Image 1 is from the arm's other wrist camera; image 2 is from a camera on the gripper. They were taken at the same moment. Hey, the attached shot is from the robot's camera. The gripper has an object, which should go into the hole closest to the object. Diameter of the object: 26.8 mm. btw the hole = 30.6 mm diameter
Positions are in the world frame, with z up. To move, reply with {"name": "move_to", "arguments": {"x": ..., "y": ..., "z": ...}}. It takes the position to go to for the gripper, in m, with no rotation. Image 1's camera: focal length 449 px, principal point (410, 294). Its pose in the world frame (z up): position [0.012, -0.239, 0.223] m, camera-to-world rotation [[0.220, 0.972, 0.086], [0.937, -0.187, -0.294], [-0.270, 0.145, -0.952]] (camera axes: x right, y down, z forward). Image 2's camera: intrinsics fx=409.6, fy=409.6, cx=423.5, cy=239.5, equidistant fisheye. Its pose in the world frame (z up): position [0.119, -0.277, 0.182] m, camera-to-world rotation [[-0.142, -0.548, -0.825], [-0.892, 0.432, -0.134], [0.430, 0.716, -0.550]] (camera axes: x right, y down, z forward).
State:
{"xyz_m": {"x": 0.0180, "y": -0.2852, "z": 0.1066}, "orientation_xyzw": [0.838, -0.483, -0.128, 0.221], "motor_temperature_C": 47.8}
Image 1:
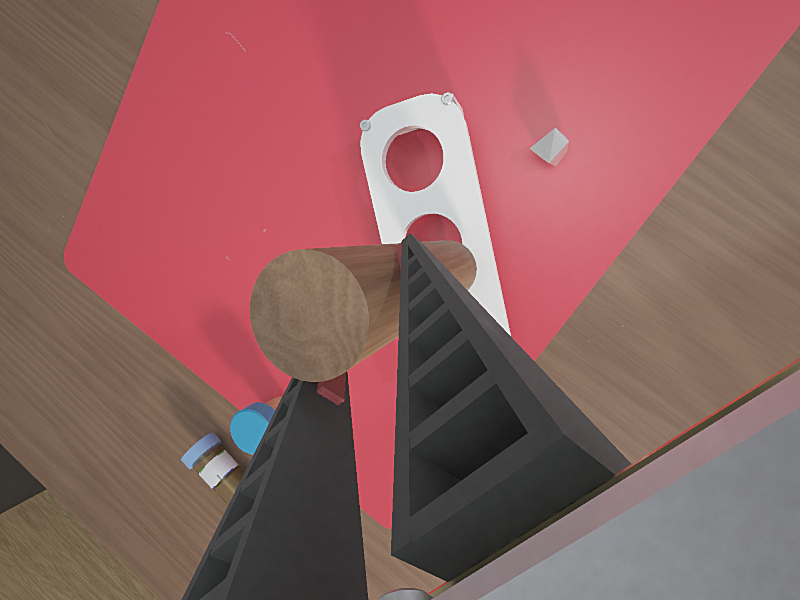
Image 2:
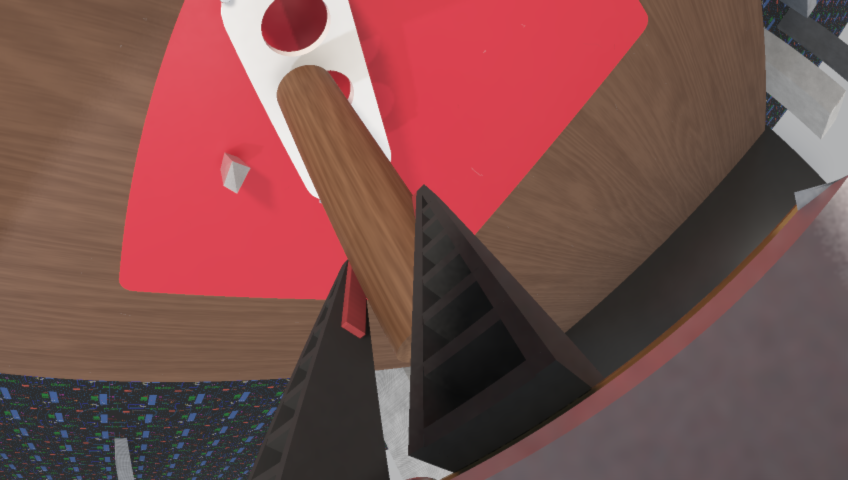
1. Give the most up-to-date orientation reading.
[0.838, -0.483, -0.128, 0.221]
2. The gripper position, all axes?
{"x": 0.0180, "y": -0.2852, "z": 0.1066}
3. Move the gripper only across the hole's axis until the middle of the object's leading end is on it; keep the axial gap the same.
{"name": "move_to", "arguments": {"x": 0.0053, "y": -0.2925, "z": 0.1066}}
